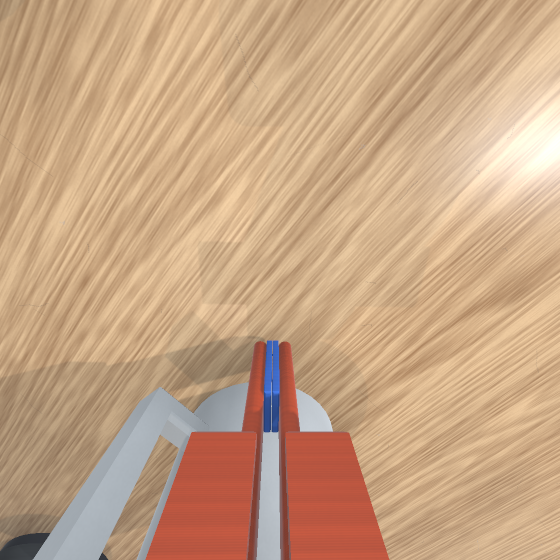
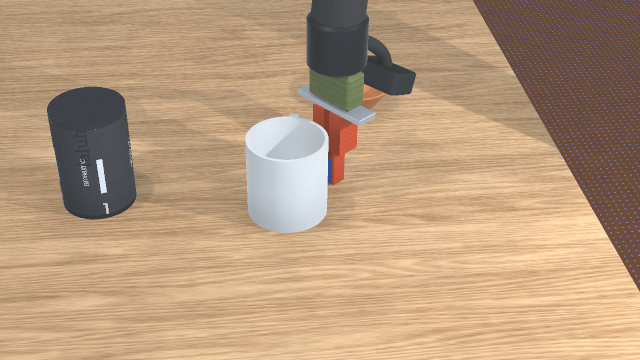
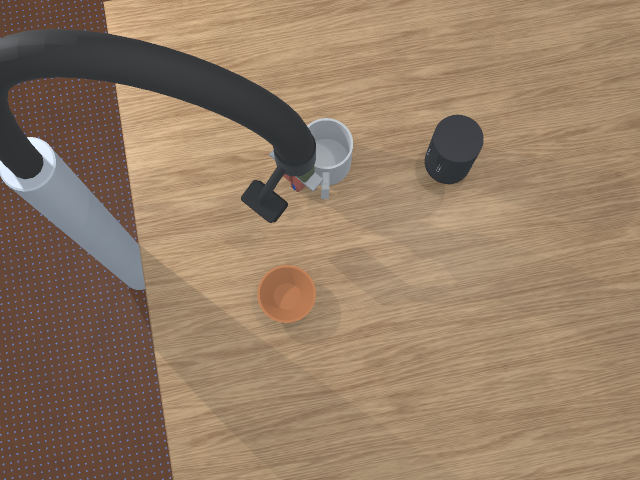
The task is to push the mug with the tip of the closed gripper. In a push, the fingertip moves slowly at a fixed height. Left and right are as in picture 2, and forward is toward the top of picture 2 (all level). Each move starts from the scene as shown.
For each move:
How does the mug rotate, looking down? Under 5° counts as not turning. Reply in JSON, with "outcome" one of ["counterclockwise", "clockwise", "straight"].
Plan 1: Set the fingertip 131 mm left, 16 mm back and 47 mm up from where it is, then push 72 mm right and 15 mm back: {"outcome": "straight"}
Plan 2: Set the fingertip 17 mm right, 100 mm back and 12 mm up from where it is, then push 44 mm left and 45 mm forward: {"outcome": "straight"}
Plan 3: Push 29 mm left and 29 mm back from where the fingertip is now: {"outcome": "clockwise"}
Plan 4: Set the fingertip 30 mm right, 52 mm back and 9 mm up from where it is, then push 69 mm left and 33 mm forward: {"outcome": "counterclockwise"}
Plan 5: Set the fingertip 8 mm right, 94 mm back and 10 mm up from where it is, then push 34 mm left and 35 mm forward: {"outcome": "straight"}
